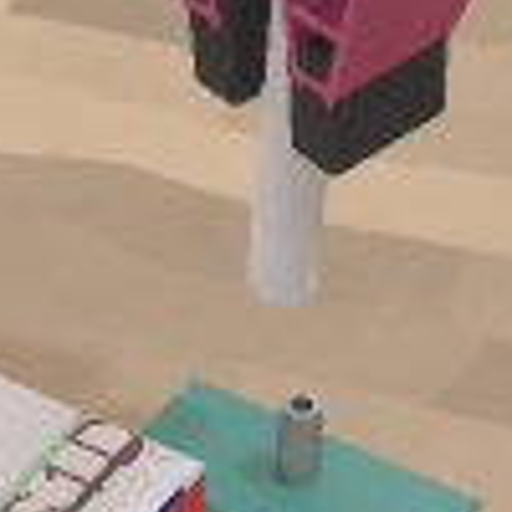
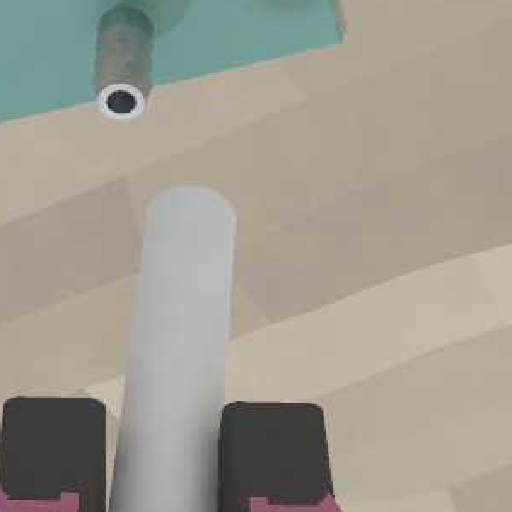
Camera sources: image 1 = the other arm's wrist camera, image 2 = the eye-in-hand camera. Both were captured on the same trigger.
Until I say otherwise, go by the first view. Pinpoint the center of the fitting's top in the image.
[301, 404]

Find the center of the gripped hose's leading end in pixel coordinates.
[281, 283]

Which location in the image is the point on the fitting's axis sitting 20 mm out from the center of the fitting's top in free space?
[308, 301]

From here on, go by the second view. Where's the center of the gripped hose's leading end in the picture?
[191, 215]

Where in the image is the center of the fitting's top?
[121, 102]

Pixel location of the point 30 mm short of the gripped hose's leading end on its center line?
[170, 432]

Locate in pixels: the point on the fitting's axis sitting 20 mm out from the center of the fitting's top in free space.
[114, 218]

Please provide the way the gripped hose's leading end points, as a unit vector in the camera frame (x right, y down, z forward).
[0.09, -0.75, 0.66]

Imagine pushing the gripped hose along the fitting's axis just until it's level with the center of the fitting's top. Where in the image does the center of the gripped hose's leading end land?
[190, 119]

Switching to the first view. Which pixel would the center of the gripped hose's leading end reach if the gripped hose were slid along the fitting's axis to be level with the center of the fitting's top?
[277, 368]

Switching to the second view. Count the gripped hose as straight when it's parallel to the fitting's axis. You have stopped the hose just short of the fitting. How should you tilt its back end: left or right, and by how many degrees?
Right, 4°

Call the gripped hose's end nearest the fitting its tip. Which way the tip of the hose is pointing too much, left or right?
It points too much to the right.

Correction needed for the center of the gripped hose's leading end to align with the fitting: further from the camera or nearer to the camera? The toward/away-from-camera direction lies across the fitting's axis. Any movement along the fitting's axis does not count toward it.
nearer

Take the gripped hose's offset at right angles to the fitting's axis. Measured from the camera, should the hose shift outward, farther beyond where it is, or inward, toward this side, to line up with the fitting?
Inward

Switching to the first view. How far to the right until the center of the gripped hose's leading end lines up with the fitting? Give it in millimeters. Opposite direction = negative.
+4.1

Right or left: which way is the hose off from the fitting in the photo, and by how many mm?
Left, 4.1 mm
